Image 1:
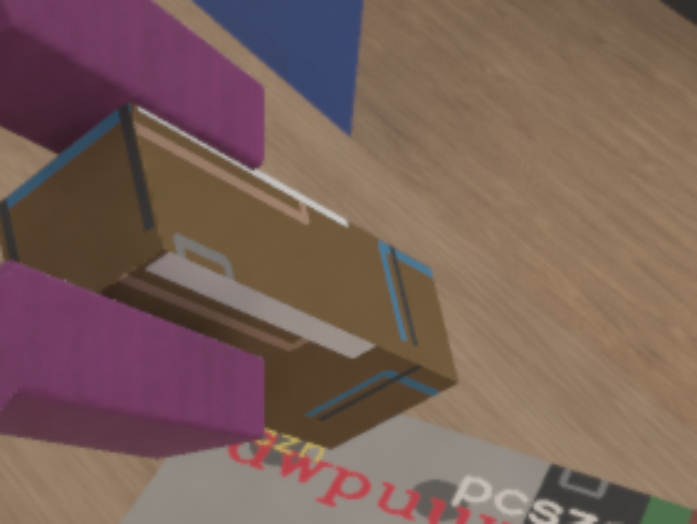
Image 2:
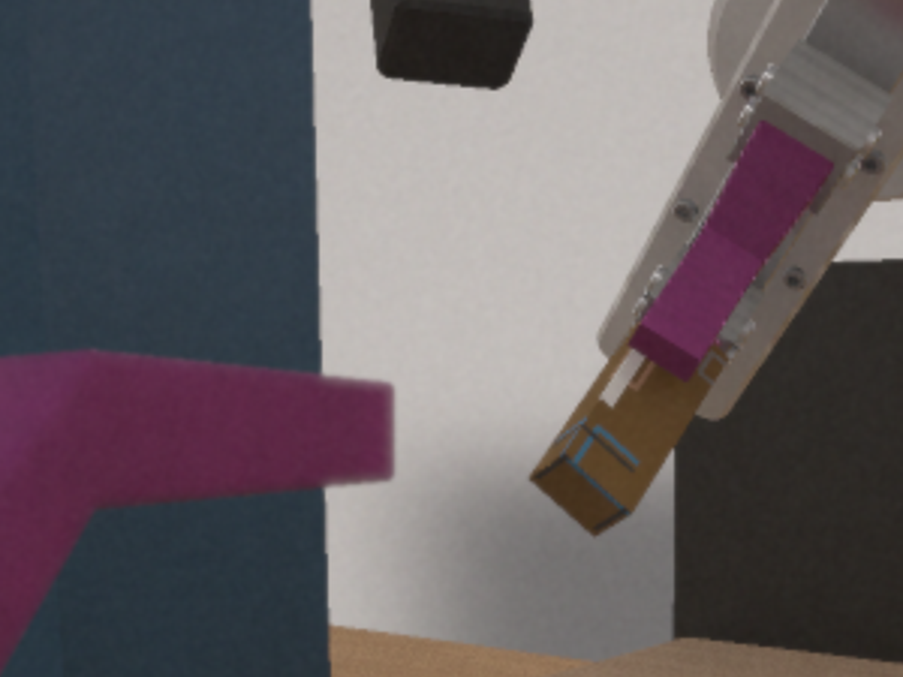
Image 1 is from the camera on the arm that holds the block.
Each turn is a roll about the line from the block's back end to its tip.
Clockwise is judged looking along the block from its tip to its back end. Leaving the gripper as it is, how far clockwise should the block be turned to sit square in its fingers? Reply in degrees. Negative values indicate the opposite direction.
-16
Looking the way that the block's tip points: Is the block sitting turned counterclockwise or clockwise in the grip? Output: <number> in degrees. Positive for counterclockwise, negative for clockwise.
16
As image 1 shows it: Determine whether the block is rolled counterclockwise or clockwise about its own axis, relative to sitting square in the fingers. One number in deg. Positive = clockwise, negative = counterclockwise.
-16
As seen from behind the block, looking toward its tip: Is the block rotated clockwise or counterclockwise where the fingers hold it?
Counterclockwise
